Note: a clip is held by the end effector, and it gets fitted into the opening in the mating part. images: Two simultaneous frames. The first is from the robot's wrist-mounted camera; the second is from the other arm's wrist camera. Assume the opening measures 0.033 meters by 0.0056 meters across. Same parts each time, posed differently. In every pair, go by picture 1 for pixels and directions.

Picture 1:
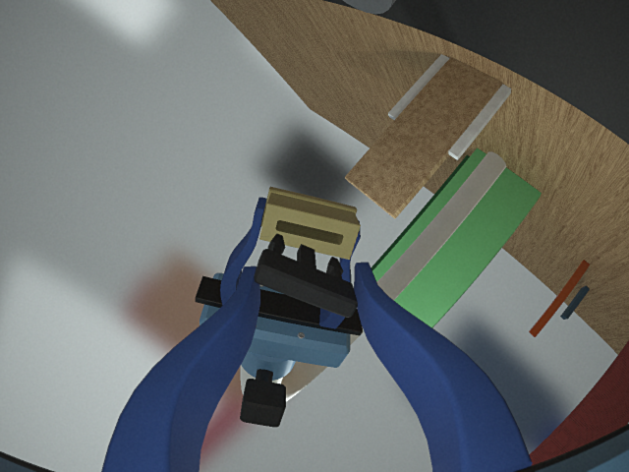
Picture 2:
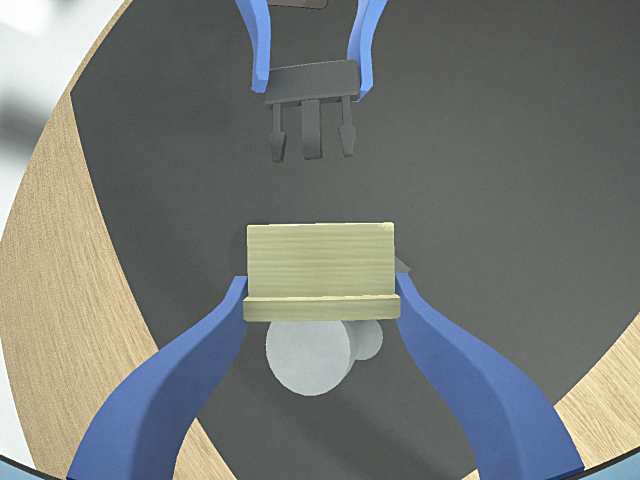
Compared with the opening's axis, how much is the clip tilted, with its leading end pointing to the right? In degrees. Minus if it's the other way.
0
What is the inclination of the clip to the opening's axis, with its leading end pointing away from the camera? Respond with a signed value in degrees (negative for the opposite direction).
0
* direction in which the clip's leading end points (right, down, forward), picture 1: [-0.04, -0.36, 0.93]

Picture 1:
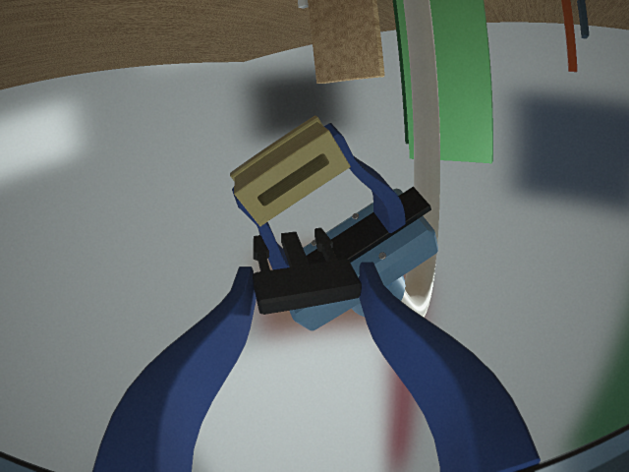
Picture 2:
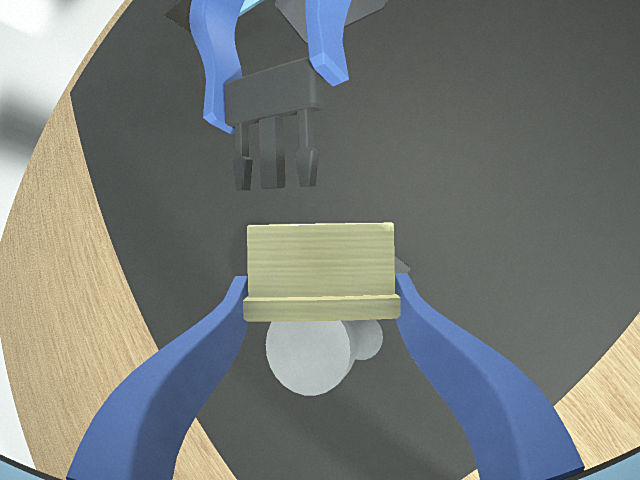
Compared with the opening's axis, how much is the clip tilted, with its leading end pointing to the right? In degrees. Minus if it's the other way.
-2
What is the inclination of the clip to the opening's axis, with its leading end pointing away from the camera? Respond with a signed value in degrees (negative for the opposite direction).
-10
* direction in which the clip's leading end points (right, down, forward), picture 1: [-0.28, -0.59, 0.75]
